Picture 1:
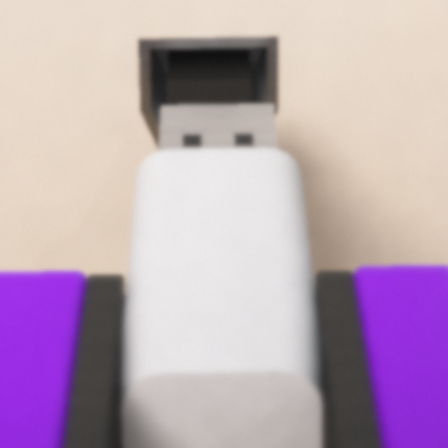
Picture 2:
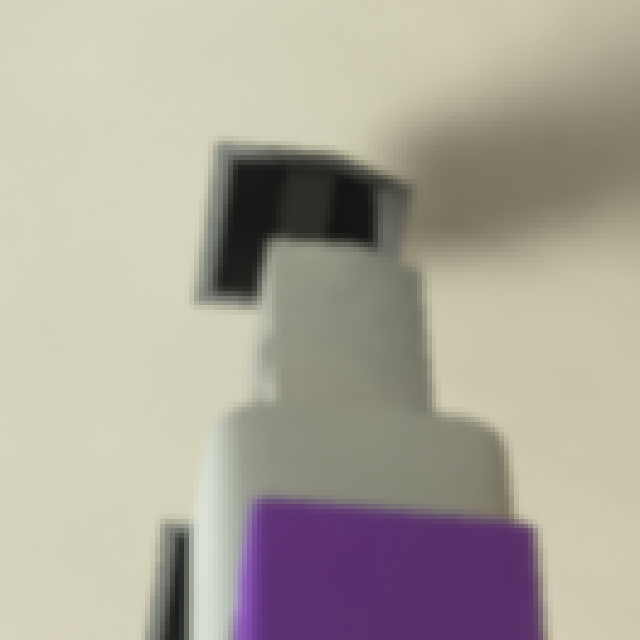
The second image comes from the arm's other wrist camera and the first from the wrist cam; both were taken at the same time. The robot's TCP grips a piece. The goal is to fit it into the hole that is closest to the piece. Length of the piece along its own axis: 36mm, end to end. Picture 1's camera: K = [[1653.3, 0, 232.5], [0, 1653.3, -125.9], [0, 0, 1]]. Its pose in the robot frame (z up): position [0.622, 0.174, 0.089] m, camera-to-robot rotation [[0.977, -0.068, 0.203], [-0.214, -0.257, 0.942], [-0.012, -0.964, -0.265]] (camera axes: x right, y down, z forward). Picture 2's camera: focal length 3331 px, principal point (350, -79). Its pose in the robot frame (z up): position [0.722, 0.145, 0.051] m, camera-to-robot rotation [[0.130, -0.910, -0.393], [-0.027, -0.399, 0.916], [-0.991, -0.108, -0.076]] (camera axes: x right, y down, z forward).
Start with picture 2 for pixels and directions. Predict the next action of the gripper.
Swing the piece's back end 3° left, pivoting on its tip. Move the piece 1.6 mm left. Then push it straight in.
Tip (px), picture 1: (217, 149)
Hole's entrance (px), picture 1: (209, 98)
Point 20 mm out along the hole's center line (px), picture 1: (209, 223)
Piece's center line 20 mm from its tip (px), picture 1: (220, 304)
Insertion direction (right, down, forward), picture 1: [-0.01, -0.27, 0.96]
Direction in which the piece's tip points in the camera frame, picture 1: [-0.02, -0.31, 0.95]
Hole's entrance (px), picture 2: (303, 233)
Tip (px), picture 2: (336, 306)
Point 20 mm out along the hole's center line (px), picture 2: (298, 532)
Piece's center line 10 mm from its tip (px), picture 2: (345, 457)
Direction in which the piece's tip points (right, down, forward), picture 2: [-0.05, -0.58, 0.82]
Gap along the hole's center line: 5.7 mm
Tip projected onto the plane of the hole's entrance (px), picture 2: (336, 227)
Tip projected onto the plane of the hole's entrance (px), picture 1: (217, 116)
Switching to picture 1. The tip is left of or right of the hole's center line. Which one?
Right
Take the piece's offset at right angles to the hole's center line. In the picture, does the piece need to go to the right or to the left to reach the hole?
It needs to go to the left.
